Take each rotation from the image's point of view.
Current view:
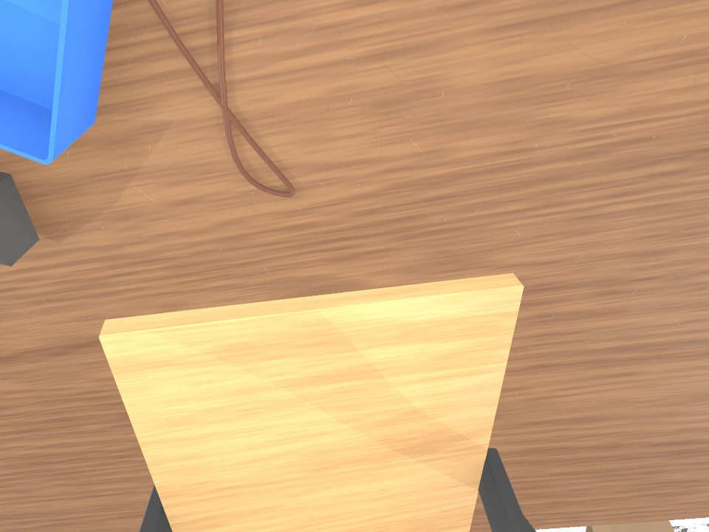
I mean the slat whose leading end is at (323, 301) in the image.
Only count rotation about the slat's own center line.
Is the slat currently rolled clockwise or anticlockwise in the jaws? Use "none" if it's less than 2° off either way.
anticlockwise
